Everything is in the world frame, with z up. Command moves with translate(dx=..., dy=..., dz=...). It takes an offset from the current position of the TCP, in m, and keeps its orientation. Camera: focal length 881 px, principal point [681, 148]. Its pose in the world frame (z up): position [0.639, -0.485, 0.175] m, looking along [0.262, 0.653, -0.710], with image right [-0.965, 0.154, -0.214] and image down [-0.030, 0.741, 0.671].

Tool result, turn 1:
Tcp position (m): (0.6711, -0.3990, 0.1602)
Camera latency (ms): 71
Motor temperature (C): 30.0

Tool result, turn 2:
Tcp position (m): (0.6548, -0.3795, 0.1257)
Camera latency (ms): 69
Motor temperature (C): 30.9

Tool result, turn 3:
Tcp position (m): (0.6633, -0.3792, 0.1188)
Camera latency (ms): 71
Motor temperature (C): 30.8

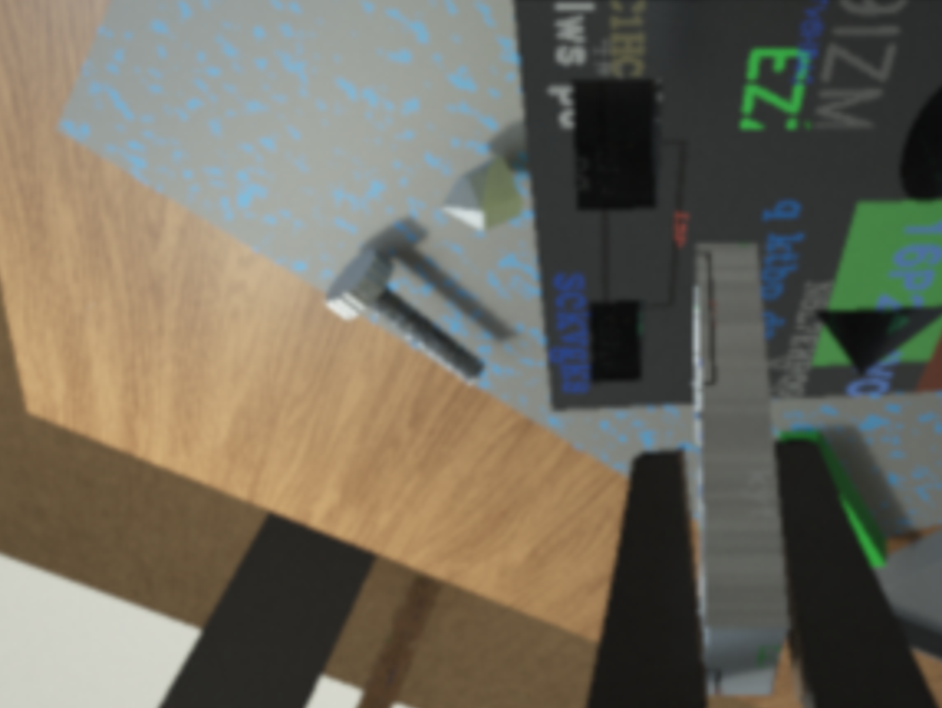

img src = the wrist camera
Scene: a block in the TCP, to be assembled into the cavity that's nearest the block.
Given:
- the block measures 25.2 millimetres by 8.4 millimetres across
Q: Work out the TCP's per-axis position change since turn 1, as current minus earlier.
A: (-0.0078, 0.0198, -0.0414)
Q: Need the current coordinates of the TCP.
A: (0.6633, -0.3792, 0.1188)
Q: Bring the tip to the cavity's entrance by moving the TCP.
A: translate(dx=0.0238, dy=-0.0033, dz=-0.0276)
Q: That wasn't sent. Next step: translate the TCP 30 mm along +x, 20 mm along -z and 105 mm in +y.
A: translate(dx=0.0300, dy=0.1050, dz=-0.0200)
